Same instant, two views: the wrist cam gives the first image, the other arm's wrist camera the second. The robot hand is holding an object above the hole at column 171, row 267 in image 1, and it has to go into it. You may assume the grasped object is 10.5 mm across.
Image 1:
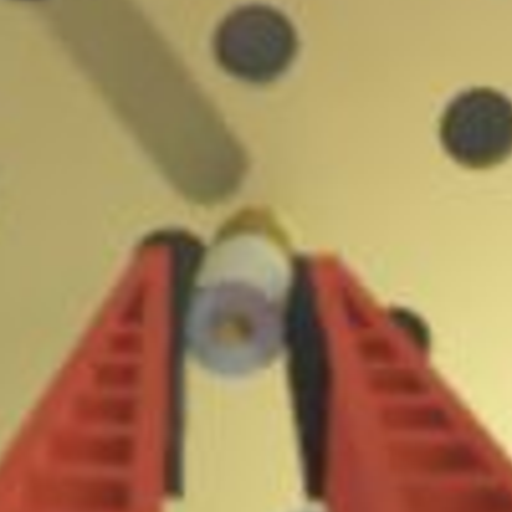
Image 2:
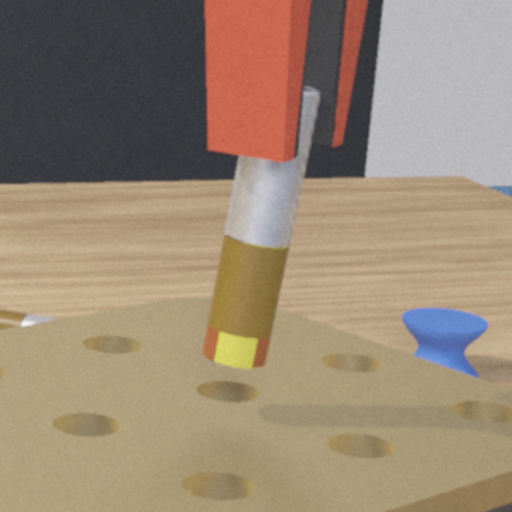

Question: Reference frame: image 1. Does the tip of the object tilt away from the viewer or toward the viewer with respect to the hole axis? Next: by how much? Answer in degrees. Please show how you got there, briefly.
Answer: Tip at [254, 247]
30 mm back along its center line: [241, 300]
If it were straight, that would be at [265, 323]
The difference has a component of 23.8 px toward the viewer
At about 8.83 px/mm, that's 23.8 / 8.83 = 2.7 mm
Its back end leans asin(2.7 / 30) = 5° that way, so its tip points away from the viewer
Final answer: 5 degrees away

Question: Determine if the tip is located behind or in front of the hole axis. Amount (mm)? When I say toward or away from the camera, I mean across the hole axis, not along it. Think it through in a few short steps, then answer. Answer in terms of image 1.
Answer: Image 1: tip at [254, 247], hole at [171, 267]
Image 2: tip at [233, 360], hole at [228, 391]
Let g be the gap along the axis, d the offset away from image 1's camera, and s the offset to the right in image 1
s ≈ 10.7 mm
In image 1 it looks -2.7 mm out along the axis: 0.28 g + 0.96 d - 0.08 s = -2.7
In image 2 it looks 5.1 mm out along the axis: 0.95 g + 0.12 d - 0.3 s = 5.1
Solving: g = 9.3 mm, d = -4.6 mm
Final answer: 4.6 mm in front

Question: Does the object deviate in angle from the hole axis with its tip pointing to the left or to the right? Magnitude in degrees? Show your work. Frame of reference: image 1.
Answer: Tip at [254, 247]
30 mm back along its center line: [241, 300]
If it were straight, that would be at [265, 323]
The difference has a component of 22.3 px to the left
At about 9.28 px/mm, that's 22.3 / 9.28 = 2.4 mm
Its back end leans asin(2.4 / 30) = 5° that way, so its tip points to the right
Final answer: 5 degrees right

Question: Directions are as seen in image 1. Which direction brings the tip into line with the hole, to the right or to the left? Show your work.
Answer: Tip at [254, 247], hole at [171, 267]
Gap along the axis ≈ 9.3 mm
Pushed straight in, it lands at [252, 227]
Its miss has a component of 83.0 px to the right
Scale that way ≈ 7.78 px/mm
Offset = 83.0 / 7.78 = 10.7 mm
Final answer: left
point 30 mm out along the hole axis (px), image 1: [169, 342]
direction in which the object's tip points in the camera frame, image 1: [0.13, -0.14, 0.98]
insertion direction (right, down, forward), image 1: [0.04, -0.22, 0.97]
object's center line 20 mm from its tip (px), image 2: [257, 239]
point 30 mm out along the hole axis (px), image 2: [241, 217]
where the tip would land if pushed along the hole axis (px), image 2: [229, 414]
